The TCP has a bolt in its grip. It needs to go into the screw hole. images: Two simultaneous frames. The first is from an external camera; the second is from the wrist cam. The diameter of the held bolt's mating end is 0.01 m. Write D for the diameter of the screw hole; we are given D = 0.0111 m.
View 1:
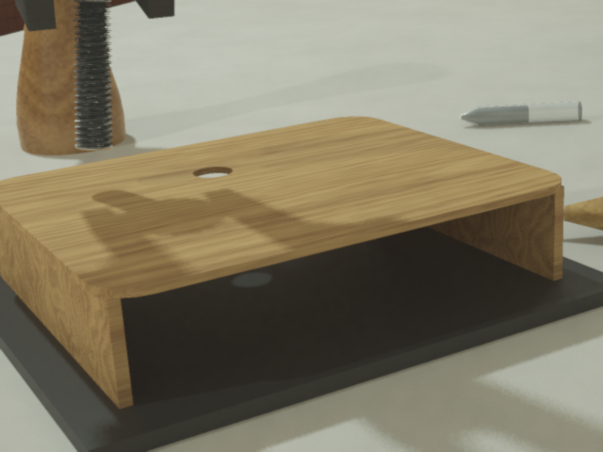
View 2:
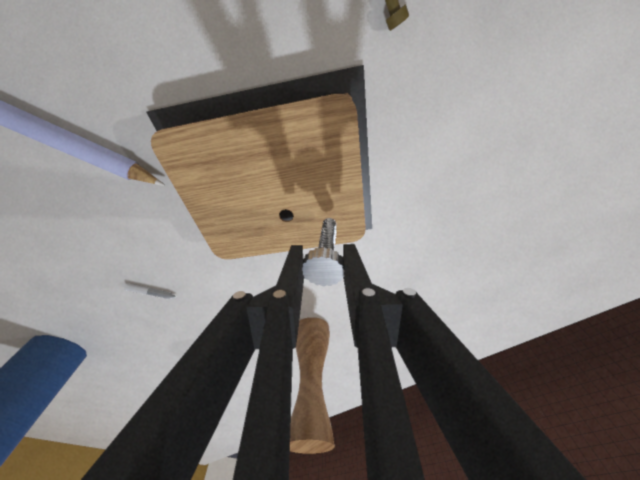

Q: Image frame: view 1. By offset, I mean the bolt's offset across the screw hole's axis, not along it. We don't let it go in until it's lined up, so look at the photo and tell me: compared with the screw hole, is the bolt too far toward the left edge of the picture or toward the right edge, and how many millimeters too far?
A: Toward the left edge, 30.7 mm
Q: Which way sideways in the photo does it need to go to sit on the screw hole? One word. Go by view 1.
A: right
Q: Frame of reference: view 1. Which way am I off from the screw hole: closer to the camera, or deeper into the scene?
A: Closer to the camera.
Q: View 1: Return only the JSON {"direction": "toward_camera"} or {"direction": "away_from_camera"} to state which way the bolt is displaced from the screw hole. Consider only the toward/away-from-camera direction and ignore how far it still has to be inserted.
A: {"direction": "toward_camera"}
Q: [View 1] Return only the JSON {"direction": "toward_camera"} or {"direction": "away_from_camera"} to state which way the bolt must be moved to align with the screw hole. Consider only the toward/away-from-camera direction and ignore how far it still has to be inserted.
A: {"direction": "away_from_camera"}
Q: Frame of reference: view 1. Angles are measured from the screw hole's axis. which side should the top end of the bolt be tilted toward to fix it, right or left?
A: left
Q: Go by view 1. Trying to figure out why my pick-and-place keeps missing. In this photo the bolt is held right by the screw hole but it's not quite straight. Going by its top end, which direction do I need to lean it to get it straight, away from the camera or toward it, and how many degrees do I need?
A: Toward the camera, 5°
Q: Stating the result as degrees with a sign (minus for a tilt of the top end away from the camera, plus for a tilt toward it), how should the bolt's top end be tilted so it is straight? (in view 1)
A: +5°
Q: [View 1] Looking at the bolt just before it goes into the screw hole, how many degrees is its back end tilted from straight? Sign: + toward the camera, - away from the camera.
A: -5°
